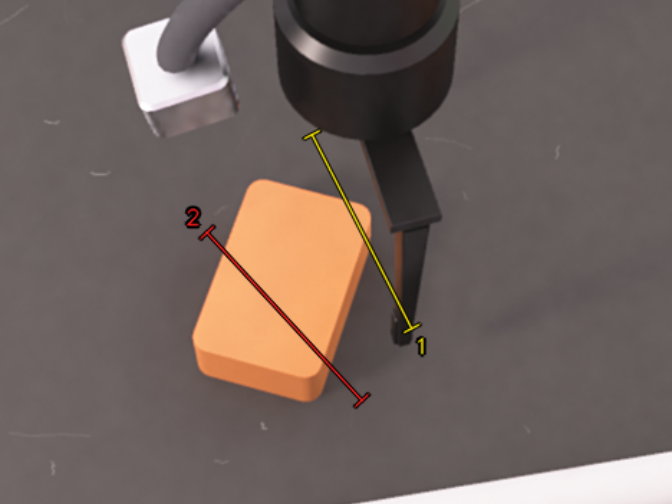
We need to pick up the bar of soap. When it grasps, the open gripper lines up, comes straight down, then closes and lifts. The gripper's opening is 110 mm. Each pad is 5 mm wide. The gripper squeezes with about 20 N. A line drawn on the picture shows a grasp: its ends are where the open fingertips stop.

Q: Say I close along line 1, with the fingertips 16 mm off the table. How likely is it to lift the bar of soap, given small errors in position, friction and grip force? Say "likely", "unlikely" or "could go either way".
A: unlikely
